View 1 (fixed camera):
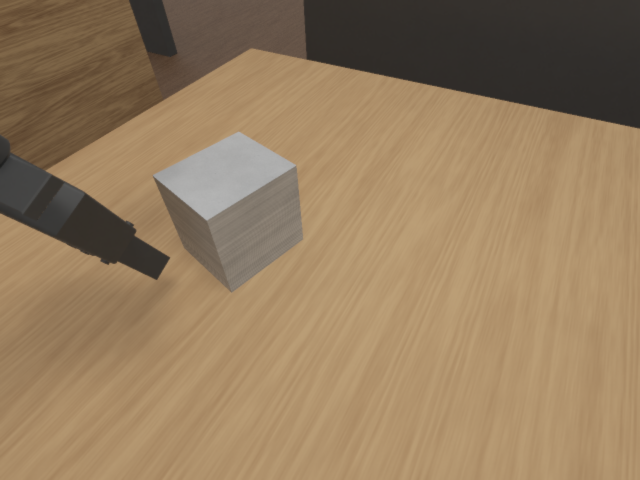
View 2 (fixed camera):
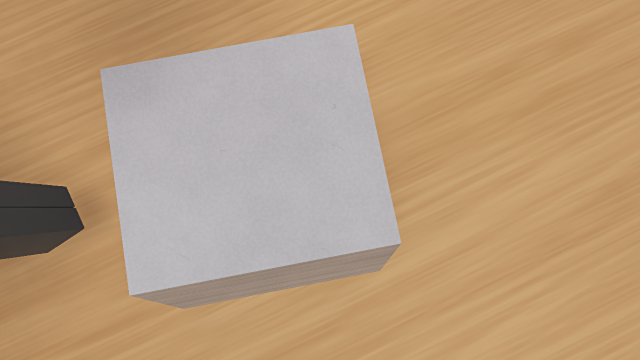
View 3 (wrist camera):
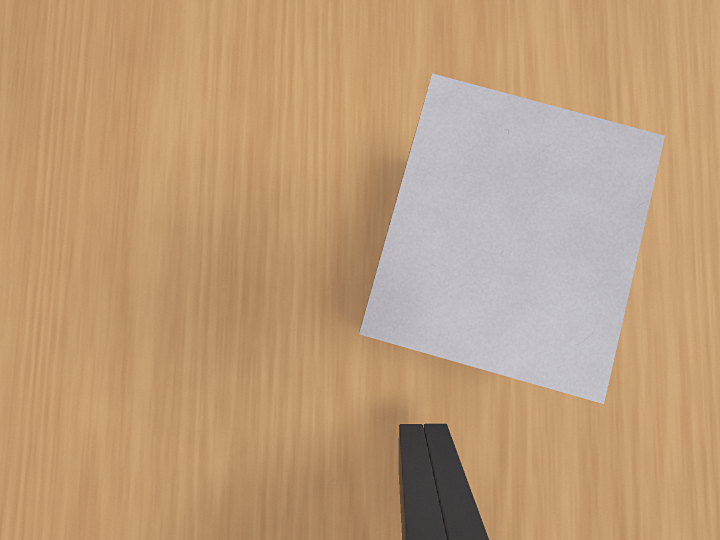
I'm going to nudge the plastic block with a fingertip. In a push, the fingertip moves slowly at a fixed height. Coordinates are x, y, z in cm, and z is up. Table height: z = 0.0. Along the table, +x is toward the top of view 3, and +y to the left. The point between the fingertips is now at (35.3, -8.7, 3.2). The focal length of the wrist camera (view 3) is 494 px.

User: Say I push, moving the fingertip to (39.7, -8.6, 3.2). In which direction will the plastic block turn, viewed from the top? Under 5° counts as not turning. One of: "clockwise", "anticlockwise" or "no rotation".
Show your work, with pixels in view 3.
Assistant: The push goes from (422, 446) to (418, 313).
In view 3, it goes mostly up.
The center of mass is at (480, 252).
The push's line passes left of the center of mass.
Pushing up, left of the center of mass, turns it clockwise.
Answer: clockwise

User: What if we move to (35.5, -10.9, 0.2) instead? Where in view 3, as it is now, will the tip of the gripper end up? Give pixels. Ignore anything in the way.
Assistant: (469, 420)
